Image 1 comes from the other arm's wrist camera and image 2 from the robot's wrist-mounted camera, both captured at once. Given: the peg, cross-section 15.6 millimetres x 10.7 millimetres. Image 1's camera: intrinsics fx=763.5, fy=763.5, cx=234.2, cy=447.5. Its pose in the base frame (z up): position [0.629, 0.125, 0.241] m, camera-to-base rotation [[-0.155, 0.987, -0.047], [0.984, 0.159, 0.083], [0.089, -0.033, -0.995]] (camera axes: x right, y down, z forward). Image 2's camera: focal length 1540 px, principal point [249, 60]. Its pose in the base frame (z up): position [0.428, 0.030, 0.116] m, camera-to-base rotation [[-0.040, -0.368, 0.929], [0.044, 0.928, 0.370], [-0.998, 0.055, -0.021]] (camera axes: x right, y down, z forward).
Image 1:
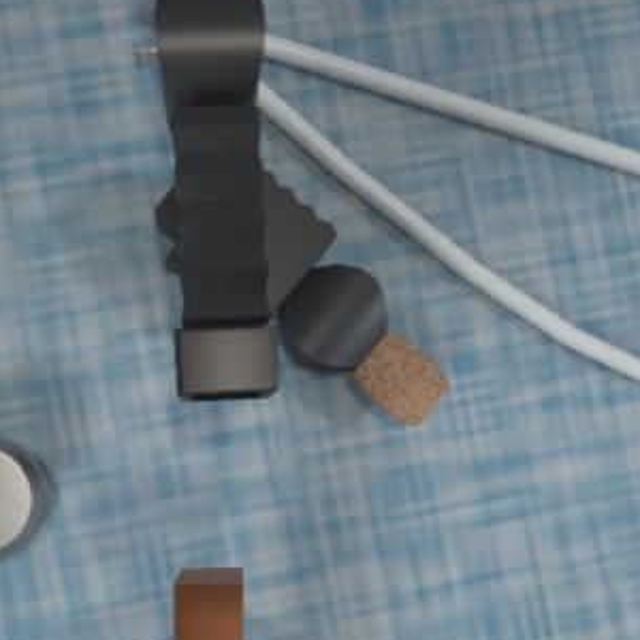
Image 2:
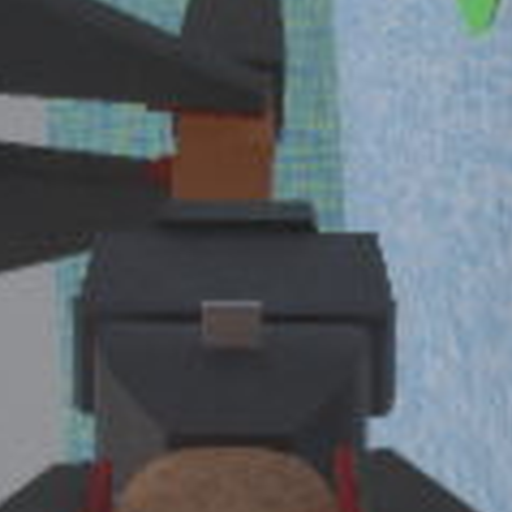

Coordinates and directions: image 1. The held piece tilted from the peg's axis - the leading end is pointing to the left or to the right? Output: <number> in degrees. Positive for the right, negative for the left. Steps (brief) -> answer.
Leading end at [227, 396]
50 mm back along its center line: [211, 97]
If it were straight, that would be at [225, 97]
The difference has a component of 14.3 px to the left
At about 5.99 px/mm, that's 14.3 / 5.99 = 2.4 mm
Its rear end leans asin(2.4 / 50) = 3° that way, so its leading end points to the right
Answer: 3

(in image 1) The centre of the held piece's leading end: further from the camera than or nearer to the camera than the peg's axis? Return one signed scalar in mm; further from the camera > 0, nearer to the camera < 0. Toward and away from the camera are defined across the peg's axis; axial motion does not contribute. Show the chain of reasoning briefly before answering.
Image 1: leading end at [227, 396], peg at [210, 575]
Image 2: leading end at [237, 256], peg at [223, 174]
Let g be the gap along the axis, d the offset away from image 1's camera, and s the offset to the right in image 1
s ≈ 2.9 mm
In image 1 it looks 29.4 mm out along the axis: 0.99 g + 0.17 d = 29.4
In image 2 it looks 2.8 mm across the axis (right is positive): 1.0 d + 0.05 s = 2.8
Solving: g = 29.2 mm, d = 2.7 mm
Answer: 2.7
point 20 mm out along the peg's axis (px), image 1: [209, 453]
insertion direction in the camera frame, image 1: [0.00, 1.00, 0.00]
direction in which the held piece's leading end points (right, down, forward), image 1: [0.05, 1.00, 0.01]
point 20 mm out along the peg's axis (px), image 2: [220, 214]
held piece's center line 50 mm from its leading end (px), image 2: [232, 394]
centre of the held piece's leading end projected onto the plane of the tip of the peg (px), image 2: [239, 192]
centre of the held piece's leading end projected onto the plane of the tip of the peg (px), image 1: [227, 572]
